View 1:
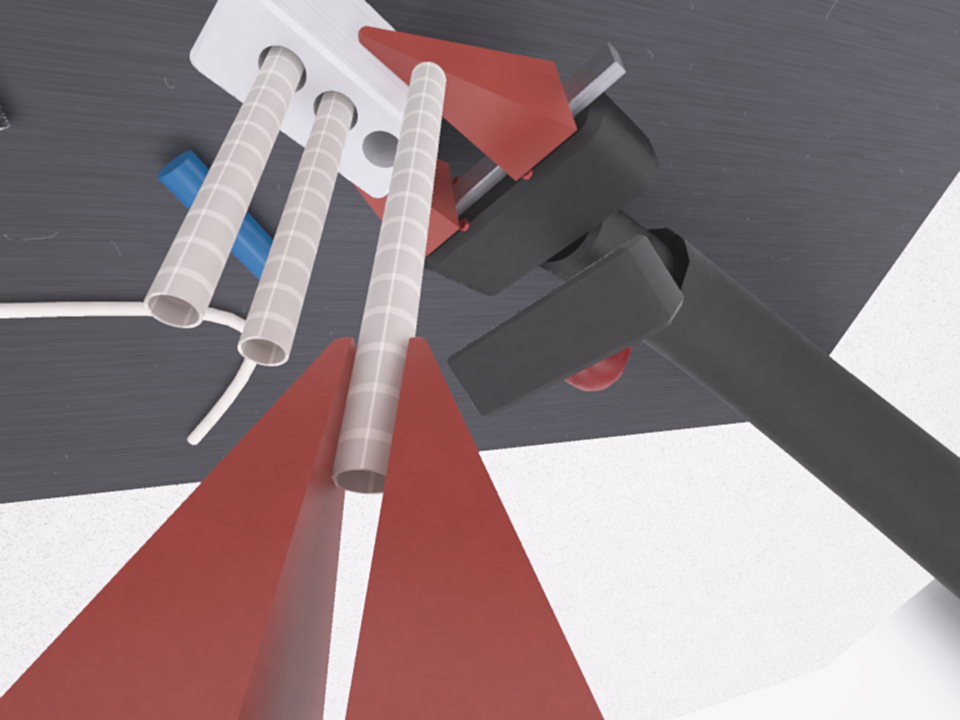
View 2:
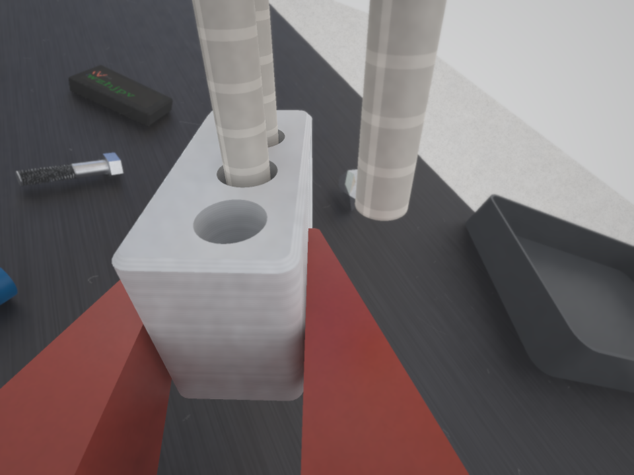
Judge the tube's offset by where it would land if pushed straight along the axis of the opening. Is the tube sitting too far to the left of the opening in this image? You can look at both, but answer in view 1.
No
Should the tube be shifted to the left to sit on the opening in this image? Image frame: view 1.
Yes
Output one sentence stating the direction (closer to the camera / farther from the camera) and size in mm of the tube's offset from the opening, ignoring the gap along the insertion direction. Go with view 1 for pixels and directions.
The tube is 24.8 mm closer to the camera.
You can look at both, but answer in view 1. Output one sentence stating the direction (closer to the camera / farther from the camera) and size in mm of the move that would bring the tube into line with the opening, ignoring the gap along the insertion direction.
Move it 24.8 mm farther from the camera.
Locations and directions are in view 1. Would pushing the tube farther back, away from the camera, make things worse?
No
